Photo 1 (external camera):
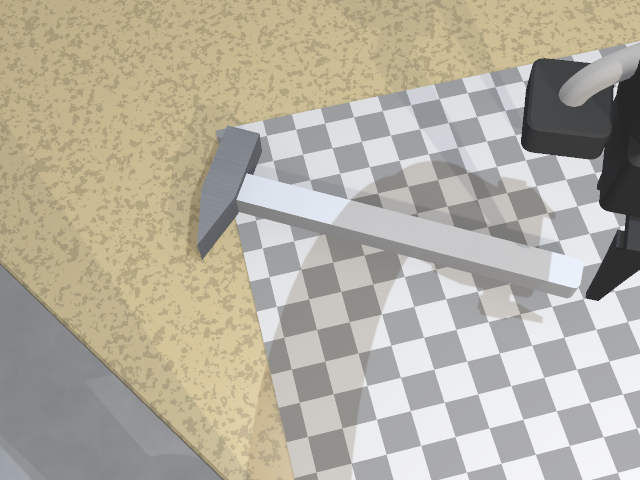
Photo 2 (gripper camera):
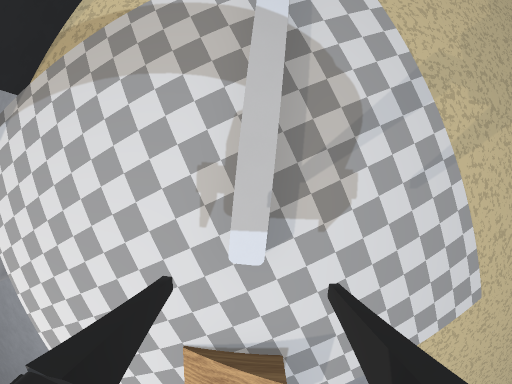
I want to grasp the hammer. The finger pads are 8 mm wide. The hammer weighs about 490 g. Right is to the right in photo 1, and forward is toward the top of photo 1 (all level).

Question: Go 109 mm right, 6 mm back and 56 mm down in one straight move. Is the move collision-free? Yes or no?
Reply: No
